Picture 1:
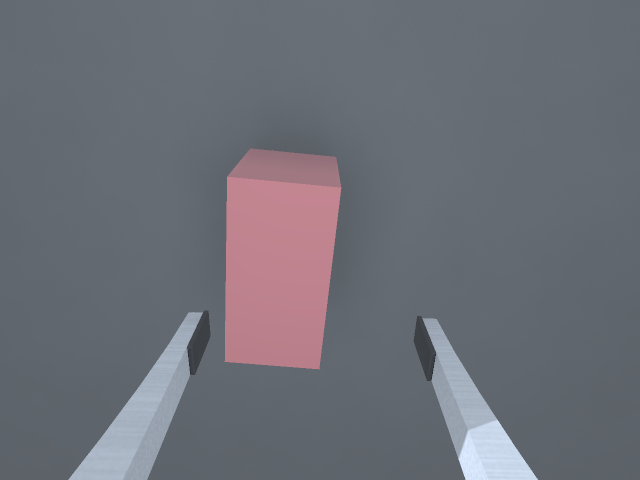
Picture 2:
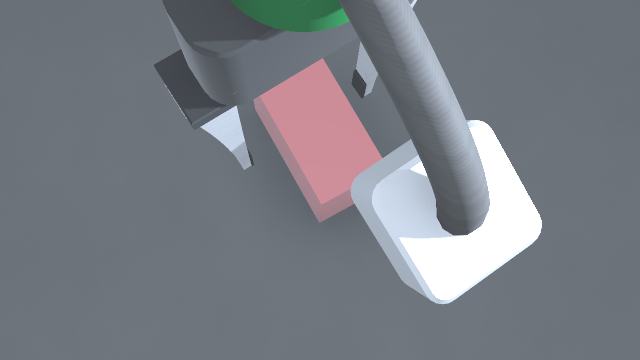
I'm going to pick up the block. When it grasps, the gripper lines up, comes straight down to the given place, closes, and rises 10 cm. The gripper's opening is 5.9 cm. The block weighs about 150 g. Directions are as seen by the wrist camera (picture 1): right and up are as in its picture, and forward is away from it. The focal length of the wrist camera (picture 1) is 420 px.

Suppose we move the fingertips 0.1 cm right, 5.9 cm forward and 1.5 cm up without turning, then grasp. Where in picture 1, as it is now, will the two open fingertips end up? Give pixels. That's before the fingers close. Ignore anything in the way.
(247, 261) and (385, 265)

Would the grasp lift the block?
No

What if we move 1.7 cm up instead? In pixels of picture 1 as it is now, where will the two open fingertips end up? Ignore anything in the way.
(209, 263) and (415, 268)

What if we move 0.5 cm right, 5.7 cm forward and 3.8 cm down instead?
(256, 386) and (395, 389)

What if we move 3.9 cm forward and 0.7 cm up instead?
(236, 283) and (391, 287)

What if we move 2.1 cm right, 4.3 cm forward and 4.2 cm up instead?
(293, 192) and (443, 197)

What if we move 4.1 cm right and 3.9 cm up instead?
(352, 188) and (556, 194)

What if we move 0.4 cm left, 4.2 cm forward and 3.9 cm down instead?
(228, 402) and (380, 406)

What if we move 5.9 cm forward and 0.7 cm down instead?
(245, 313) and (384, 316)

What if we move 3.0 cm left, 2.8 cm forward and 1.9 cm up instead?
(146, 253) and (313, 258)
